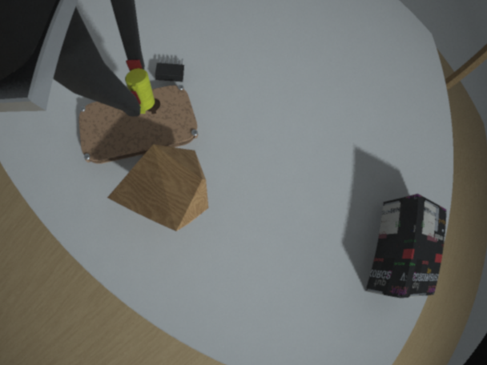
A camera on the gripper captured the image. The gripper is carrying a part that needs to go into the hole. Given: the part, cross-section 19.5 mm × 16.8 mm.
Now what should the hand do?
Swing the part's top 5 degrees right and 9 degrees to the near side, pivoting on its tip. Roll it 17 degrees counterclockwise, as seen from its top. Shift the part 6.4 mm right and 20.3 mm to the far side. Then guide it straight in.
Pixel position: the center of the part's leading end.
x=144, y=103
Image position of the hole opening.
x=151, y=104
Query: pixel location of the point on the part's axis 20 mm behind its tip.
x=139, y=86
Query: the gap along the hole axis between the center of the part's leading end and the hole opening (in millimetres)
40.0
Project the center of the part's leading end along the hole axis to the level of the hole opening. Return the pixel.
x=148, y=123
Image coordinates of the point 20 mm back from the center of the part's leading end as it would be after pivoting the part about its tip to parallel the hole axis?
x=142, y=89
